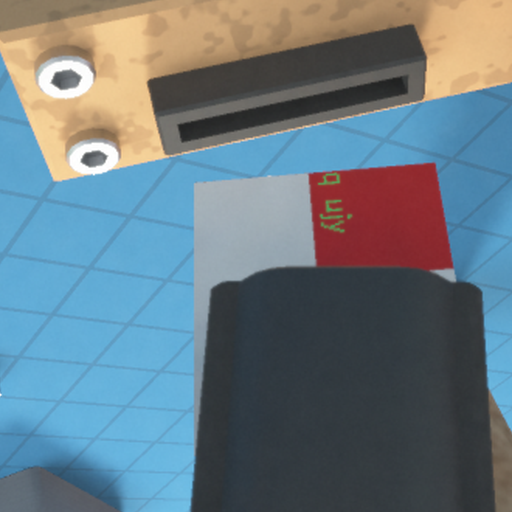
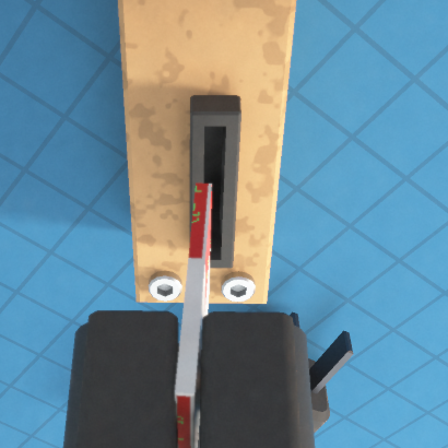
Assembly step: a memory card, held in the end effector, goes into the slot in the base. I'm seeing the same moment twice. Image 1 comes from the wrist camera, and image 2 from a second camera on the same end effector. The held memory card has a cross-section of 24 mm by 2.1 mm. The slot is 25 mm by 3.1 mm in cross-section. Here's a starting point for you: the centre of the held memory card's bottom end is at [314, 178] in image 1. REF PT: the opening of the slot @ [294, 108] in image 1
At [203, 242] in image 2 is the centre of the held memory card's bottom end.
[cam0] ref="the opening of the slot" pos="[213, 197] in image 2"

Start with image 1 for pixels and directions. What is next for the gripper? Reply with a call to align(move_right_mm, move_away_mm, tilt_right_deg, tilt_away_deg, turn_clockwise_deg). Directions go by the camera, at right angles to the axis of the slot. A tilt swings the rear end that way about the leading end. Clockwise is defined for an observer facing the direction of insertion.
align(0.1, 1.6, 9, 5, 0)
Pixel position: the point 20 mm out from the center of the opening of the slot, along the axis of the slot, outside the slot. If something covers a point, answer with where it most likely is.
[342, 263]
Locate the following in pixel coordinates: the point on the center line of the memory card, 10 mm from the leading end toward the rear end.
[322, 259]
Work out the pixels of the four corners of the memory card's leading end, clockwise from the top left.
[193, 181], [435, 160], [434, 174], [196, 194]
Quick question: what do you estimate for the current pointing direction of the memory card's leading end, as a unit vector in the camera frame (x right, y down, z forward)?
[-0.07, -0.81, 0.58]
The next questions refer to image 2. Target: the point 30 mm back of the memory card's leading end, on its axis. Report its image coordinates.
[186, 430]
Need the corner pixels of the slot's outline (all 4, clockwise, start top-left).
[204, 125], [226, 126], [220, 260], [202, 260]
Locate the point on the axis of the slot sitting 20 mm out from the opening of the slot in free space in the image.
[214, 285]
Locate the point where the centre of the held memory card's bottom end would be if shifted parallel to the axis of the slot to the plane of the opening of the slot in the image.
[203, 199]
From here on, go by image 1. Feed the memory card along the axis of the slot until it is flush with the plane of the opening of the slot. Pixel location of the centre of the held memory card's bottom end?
[291, 99]
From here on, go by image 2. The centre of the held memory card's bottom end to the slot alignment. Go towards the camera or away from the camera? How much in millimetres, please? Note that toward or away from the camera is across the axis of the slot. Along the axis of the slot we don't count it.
0 mm
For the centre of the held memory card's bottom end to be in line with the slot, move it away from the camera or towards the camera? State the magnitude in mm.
0 mm
